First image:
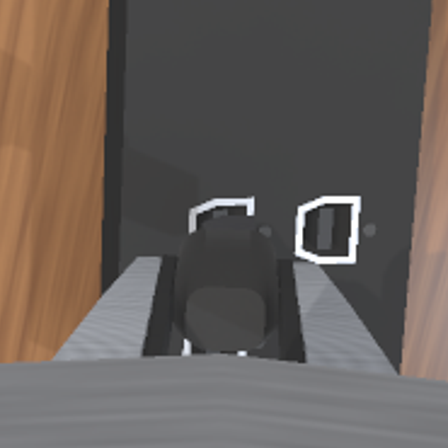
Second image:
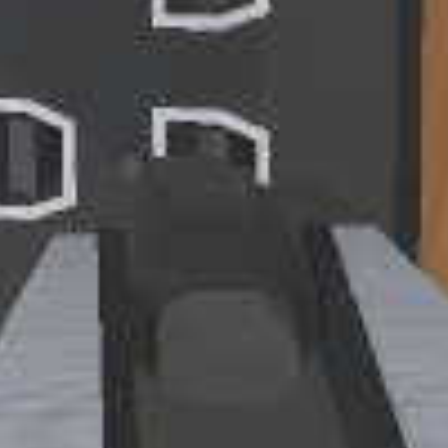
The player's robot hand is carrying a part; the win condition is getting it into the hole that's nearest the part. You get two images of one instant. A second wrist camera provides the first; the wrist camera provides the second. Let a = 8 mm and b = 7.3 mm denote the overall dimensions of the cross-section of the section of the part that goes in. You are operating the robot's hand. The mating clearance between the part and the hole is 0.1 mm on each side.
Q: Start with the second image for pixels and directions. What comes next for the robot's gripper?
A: Tilt the part's rear end 16° left, pivoting on its tip. Move the part 0.9 mm left and 0.6 mm toward the top of the picture. Then guide it straight in.
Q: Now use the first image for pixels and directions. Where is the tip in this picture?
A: (227, 242)
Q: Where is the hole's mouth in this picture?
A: (220, 232)
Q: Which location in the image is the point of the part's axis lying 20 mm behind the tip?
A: (226, 286)
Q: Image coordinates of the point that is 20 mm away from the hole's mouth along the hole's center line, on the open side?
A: (261, 274)
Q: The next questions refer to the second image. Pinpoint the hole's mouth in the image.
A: (211, 171)
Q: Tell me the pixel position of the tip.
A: (202, 203)
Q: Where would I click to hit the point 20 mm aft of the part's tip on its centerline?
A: (217, 286)
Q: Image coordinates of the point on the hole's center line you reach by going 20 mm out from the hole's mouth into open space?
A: (150, 245)
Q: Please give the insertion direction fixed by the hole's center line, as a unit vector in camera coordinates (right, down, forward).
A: [0.32, -0.21, 0.92]
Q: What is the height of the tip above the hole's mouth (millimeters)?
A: 6.9 mm
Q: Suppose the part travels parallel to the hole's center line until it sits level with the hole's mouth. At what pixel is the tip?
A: (222, 179)
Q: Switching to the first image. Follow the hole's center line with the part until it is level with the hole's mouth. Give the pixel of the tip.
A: (215, 229)
